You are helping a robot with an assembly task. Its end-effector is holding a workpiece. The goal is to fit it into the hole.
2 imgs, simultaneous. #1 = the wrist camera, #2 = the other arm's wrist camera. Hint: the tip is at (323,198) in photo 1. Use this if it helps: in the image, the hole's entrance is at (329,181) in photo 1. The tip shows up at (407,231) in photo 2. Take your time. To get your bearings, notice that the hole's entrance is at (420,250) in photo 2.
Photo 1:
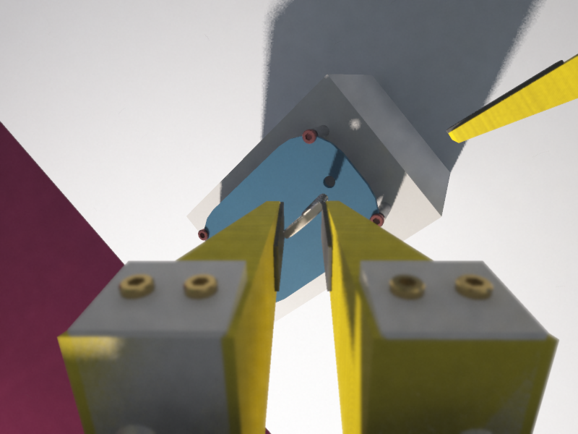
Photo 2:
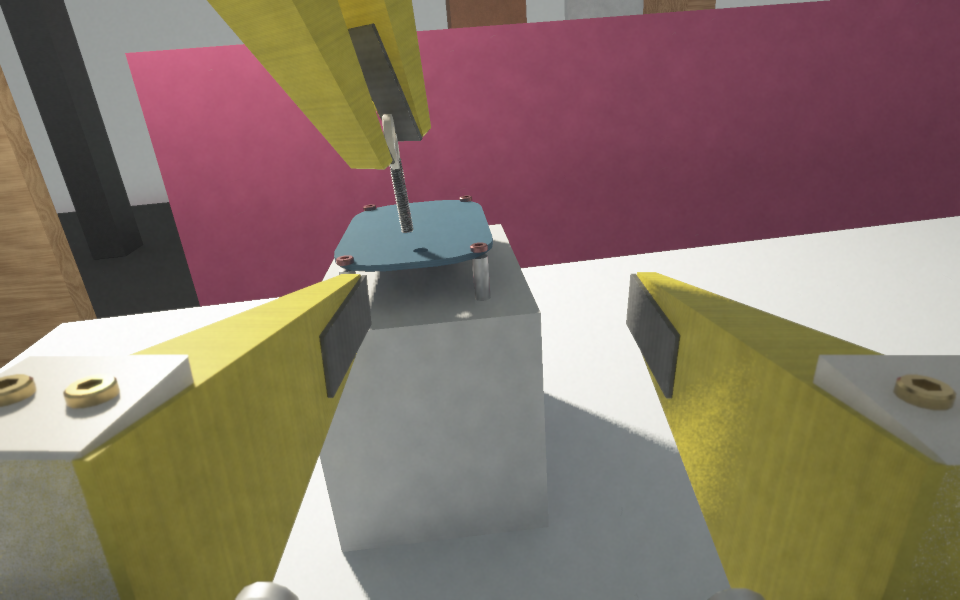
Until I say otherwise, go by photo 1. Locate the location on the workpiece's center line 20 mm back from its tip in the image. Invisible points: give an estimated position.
(309,213)
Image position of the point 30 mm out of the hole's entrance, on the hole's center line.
(300,203)
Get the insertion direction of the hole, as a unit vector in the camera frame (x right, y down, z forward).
[0.39, -0.31, 0.87]
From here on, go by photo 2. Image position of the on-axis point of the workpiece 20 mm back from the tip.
(396,168)
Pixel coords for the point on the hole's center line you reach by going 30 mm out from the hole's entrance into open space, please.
(408,152)
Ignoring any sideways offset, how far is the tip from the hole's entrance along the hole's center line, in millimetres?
5.4 mm
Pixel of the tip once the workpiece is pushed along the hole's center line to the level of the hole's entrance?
(409,247)
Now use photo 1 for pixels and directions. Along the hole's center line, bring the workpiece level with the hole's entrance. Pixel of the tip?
(327,194)
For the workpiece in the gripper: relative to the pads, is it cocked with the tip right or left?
Right
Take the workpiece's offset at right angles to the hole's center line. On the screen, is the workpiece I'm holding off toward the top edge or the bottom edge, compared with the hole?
bottom
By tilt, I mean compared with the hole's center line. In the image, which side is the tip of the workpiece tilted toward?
Left
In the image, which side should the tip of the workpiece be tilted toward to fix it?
Right
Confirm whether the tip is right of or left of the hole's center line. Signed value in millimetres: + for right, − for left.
-0.4
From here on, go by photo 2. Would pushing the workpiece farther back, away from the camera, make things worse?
Yes
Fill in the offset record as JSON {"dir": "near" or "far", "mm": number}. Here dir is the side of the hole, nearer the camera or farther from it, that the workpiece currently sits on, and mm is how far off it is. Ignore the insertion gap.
{"dir": "far", "mm": 4.0}
